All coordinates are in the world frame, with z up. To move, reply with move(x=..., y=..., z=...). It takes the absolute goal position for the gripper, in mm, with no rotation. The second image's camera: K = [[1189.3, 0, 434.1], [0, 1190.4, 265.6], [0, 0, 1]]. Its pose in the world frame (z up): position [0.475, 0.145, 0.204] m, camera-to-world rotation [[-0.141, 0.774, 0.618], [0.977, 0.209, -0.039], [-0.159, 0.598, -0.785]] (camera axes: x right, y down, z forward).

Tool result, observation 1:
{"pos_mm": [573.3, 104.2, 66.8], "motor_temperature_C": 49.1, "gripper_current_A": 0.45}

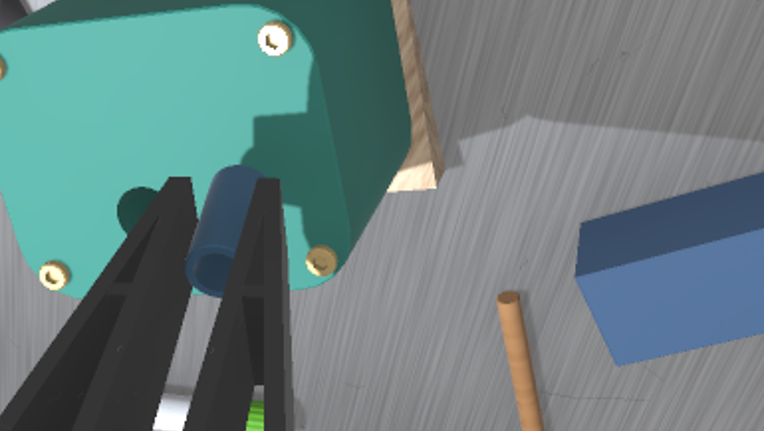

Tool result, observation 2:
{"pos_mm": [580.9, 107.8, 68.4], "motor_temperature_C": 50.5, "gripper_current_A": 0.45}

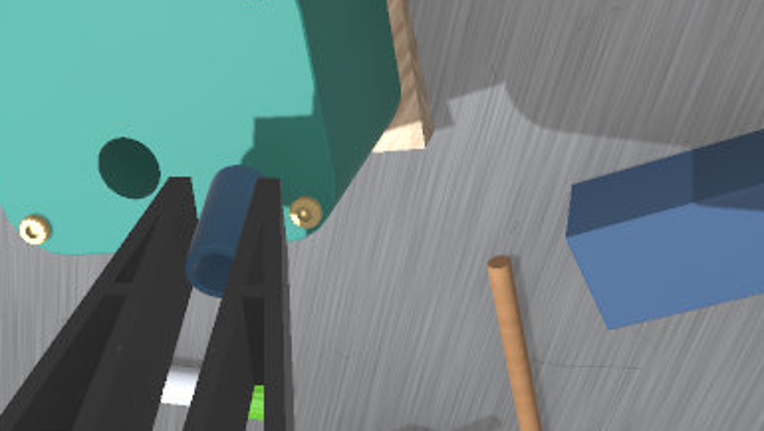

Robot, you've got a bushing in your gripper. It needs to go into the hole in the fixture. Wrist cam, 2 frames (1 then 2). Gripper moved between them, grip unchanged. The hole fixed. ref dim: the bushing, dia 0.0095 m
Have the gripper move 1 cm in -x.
move(x=570.9, y=107.8, z=68.4)

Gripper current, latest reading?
0.45 A

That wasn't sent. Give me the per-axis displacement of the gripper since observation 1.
[7.6, 3.6, 1.6]
